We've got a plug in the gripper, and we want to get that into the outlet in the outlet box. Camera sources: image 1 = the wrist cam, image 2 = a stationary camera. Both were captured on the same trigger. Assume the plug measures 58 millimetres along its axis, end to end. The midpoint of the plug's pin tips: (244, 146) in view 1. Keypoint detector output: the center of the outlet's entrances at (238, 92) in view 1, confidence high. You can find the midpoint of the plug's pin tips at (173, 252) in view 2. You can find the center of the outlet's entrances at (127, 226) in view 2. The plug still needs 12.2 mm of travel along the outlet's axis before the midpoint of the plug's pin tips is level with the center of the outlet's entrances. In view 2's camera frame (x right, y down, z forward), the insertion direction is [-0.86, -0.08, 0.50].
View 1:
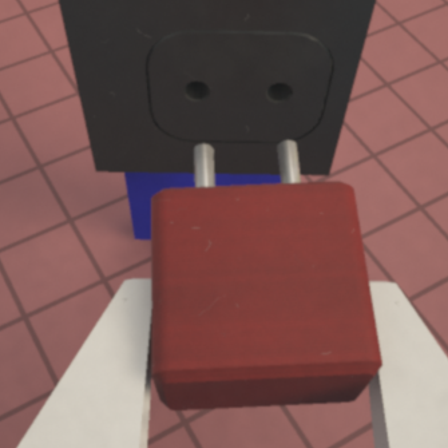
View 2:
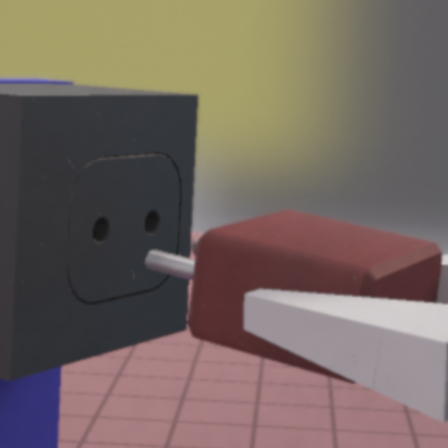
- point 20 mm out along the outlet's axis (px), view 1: (239, 158)
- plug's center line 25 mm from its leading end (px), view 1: (252, 242)
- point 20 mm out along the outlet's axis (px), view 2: (198, 237)
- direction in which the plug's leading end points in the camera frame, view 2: [-0.88, -0.17, 0.44]
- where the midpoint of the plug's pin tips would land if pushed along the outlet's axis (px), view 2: (131, 245)
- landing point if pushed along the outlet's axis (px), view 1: (244, 107)
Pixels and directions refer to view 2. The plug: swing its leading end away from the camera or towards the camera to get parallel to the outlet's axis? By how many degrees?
4 degrees away
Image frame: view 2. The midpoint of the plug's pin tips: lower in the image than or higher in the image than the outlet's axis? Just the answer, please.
lower
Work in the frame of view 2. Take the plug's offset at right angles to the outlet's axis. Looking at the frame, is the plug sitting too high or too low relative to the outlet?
Too low
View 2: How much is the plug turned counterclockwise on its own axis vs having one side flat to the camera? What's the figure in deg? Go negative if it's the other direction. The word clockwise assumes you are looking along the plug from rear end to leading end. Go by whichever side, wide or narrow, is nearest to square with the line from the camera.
16
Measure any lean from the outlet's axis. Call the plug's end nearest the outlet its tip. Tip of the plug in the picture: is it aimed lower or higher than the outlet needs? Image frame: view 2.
higher
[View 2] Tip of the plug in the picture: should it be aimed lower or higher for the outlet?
lower
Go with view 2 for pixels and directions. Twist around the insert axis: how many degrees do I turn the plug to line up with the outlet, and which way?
2°, clockwise
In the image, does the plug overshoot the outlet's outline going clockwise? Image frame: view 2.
No.
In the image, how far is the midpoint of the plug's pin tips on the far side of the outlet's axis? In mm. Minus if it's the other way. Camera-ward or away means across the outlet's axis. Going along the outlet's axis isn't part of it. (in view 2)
3
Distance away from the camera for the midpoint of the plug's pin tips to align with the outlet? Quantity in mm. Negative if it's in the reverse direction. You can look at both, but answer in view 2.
-3
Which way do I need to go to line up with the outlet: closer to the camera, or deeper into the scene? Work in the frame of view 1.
Closer to the camera.
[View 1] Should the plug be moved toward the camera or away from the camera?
toward the camera
